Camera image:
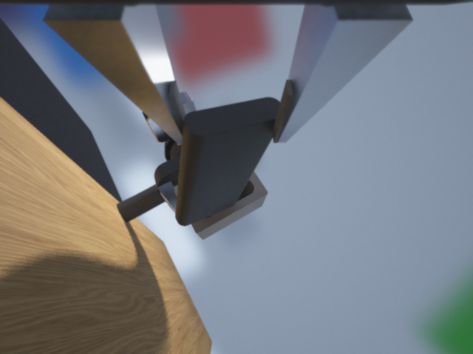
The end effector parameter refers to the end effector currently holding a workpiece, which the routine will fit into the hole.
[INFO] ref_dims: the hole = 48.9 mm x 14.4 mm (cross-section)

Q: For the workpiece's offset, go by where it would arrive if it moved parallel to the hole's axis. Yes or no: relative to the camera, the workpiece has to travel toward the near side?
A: No
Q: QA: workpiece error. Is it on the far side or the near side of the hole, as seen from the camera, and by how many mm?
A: Near side, 6.8 mm
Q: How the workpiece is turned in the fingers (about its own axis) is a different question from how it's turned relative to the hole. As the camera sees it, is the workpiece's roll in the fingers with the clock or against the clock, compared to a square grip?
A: against the clock
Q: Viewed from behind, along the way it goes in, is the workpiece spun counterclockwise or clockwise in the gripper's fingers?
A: counterclockwise
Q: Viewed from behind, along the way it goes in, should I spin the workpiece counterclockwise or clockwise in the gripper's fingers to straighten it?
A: clockwise
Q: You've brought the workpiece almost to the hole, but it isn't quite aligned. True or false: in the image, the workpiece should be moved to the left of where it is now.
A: False
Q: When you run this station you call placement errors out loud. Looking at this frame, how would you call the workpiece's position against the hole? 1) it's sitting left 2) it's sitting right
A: 1
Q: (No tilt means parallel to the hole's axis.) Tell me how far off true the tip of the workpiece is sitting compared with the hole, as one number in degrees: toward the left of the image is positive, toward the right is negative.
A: 16.0°
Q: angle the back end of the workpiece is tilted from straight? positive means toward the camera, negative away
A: -6.4°
